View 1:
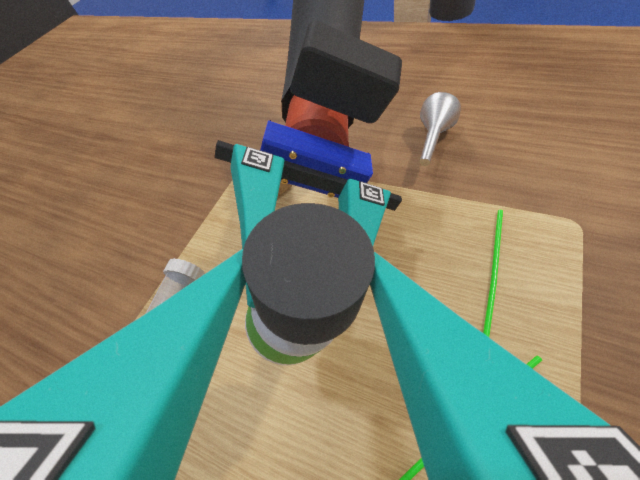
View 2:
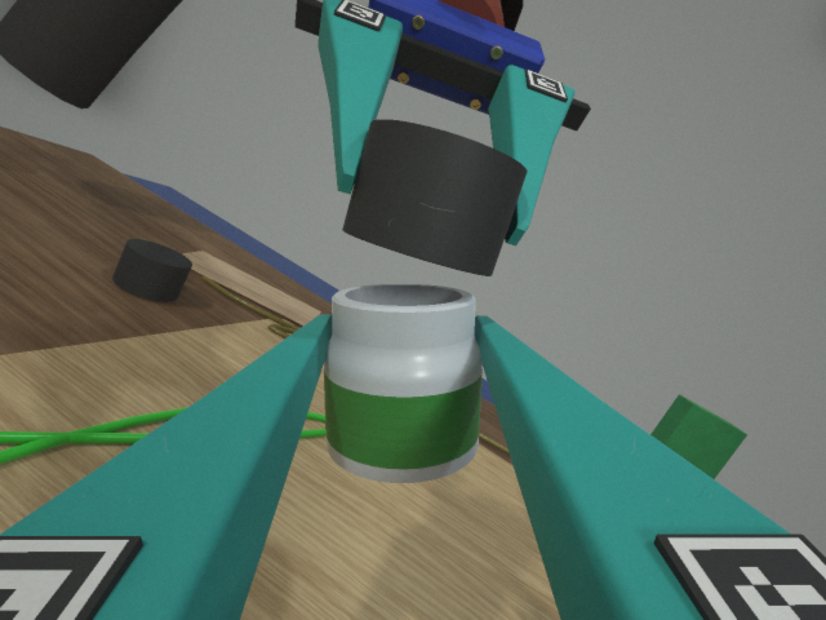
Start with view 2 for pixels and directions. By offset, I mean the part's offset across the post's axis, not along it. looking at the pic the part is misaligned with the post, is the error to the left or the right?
to the right
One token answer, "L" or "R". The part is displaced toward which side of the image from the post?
R
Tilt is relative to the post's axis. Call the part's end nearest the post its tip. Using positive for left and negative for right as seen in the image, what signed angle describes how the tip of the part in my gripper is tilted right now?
16°
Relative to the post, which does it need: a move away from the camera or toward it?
toward
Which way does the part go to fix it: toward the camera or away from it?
Toward the camera, 4.0 mm.
